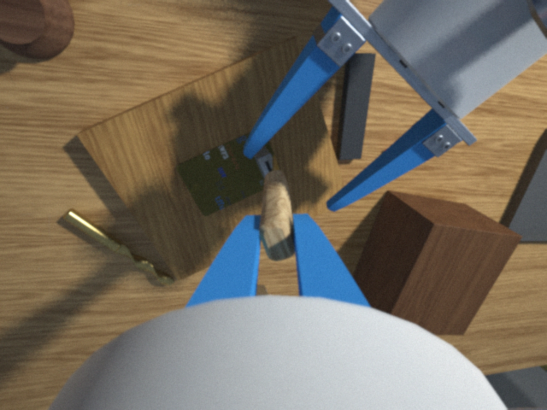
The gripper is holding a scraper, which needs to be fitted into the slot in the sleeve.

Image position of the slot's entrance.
(270, 172)
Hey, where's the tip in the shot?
(277, 163)
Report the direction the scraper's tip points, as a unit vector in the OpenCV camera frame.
[0.01, -0.37, 0.93]
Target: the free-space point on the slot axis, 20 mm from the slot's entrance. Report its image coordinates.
(277, 181)
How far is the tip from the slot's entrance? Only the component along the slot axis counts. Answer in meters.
0.0024 m
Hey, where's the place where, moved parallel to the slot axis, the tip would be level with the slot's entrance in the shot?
(276, 162)
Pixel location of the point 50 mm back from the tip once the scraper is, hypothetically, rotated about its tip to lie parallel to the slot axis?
(298, 190)
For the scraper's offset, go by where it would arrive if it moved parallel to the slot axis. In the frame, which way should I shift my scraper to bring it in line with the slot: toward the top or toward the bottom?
bottom
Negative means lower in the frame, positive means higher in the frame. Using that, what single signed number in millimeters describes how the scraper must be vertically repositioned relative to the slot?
-6.7 mm
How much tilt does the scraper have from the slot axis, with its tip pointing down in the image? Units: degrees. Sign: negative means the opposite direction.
4
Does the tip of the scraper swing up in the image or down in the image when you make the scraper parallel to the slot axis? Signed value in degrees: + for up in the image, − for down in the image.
4
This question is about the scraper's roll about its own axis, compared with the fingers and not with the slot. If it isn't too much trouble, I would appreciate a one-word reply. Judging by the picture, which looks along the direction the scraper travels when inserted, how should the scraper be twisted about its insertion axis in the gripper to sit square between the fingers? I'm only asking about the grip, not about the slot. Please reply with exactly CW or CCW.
CW
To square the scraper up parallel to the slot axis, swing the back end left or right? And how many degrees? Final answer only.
right, 14 degrees
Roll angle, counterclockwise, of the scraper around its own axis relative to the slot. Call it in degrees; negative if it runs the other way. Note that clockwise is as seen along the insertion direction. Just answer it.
-4
